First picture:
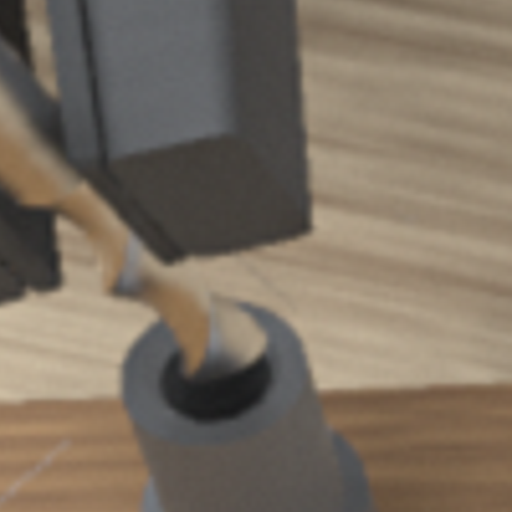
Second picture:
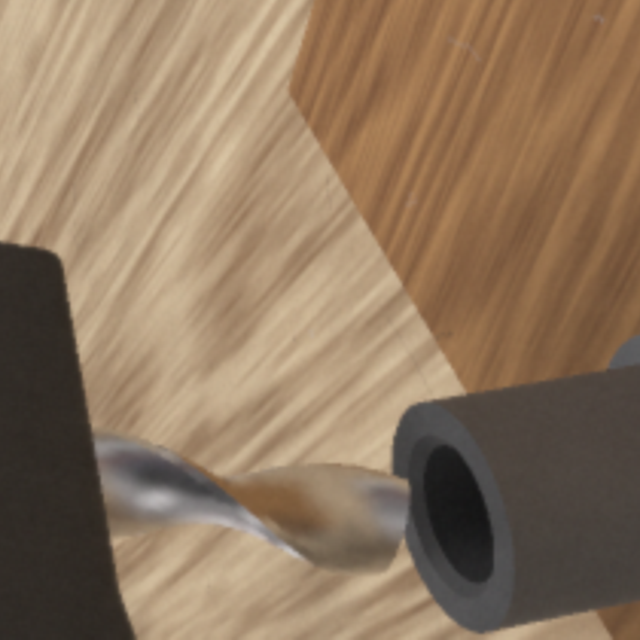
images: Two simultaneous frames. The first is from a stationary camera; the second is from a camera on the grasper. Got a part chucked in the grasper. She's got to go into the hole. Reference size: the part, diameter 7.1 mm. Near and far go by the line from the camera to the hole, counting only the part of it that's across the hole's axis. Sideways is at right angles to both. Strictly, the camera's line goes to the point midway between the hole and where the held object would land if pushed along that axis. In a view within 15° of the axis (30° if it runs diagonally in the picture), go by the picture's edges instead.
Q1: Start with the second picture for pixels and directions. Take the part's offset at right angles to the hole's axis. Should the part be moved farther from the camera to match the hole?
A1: No
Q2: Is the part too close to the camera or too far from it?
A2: Too far
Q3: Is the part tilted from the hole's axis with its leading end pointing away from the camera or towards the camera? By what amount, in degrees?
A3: Towards, 0.5°
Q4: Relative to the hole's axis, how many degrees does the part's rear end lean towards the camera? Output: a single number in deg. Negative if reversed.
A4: -0.5
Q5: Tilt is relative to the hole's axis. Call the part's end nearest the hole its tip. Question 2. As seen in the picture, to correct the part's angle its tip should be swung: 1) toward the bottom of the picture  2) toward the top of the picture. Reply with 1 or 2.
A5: 2
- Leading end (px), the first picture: (225, 356)
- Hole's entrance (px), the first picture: (213, 372)
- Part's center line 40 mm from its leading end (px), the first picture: (34, 151)
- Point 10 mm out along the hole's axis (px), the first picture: (188, 296)
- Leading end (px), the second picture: (393, 526)
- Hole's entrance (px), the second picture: (448, 515)
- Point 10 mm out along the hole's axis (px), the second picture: (312, 541)
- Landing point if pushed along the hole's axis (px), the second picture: (436, 518)
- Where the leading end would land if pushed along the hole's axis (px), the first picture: (233, 379)
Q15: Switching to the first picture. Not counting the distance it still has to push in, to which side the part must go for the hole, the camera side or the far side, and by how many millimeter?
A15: To the far side, 1 mm.
